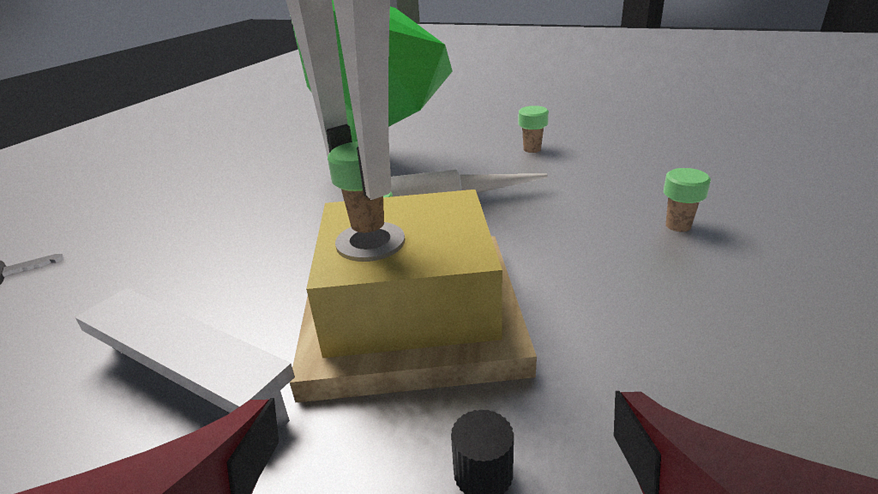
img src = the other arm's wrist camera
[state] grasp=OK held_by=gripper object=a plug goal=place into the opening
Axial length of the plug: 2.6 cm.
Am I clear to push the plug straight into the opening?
Yes. It's lined up and straight, so push it straight in.
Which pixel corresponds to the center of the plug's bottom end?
(367, 224)
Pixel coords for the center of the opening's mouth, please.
(370, 238)
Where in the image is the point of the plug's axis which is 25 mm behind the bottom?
(357, 152)
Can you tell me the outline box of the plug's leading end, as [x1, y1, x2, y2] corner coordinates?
[351, 216, 384, 232]
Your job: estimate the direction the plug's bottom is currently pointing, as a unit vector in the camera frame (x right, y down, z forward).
[0.06, 0.85, 0.52]
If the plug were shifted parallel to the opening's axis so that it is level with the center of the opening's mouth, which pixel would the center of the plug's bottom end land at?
(369, 238)
